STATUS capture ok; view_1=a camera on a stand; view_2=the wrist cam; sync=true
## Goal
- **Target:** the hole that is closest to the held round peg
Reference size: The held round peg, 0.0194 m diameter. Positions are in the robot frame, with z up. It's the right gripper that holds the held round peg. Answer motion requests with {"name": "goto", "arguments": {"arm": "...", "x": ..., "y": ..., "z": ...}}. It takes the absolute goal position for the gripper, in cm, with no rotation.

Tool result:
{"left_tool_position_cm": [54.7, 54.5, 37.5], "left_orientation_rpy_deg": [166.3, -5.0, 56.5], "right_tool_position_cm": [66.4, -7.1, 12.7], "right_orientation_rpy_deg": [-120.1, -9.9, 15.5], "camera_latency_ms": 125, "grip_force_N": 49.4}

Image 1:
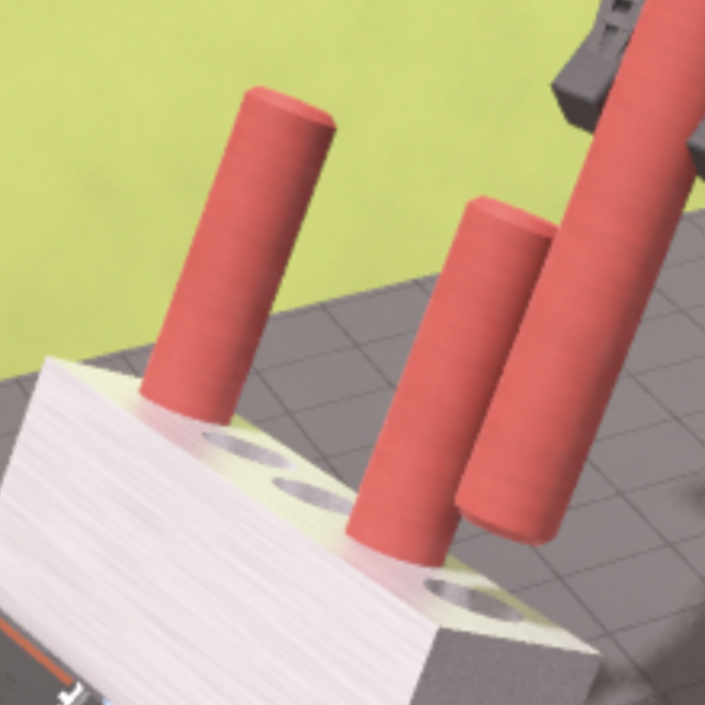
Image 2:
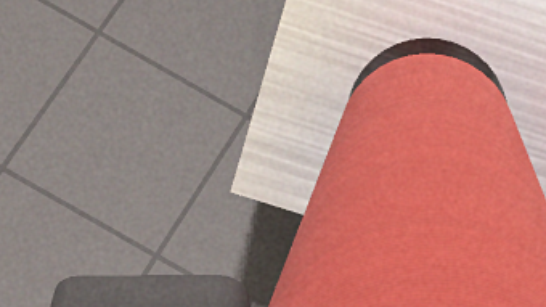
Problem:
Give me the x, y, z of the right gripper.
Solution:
[66.4, -7.1, 12.7]
